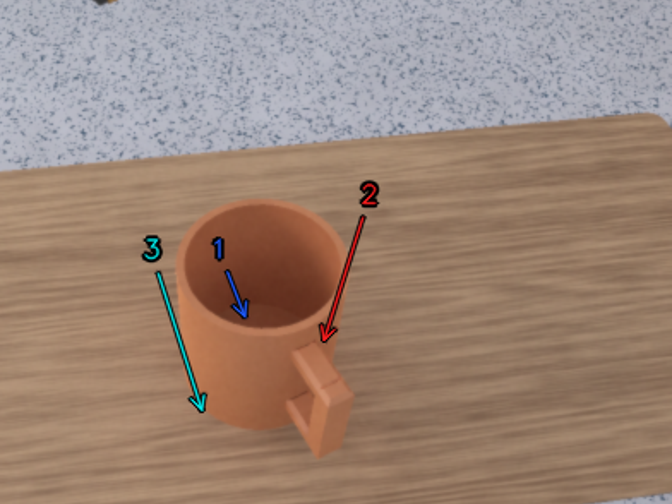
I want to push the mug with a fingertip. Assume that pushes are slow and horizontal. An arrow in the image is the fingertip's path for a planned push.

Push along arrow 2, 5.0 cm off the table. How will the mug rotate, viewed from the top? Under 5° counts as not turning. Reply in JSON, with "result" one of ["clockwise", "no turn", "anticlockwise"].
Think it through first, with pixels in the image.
The push goes from (363, 217) to (324, 340).
In the image, it goes mostly down.
The center of mass is at (265, 334). Projected to the push's height, it's at (267, 315).
The push's line passes right of the center of mass.
Pushing down, right of the center of mass, turns it clockwise.
Answer: {"result": "clockwise"}
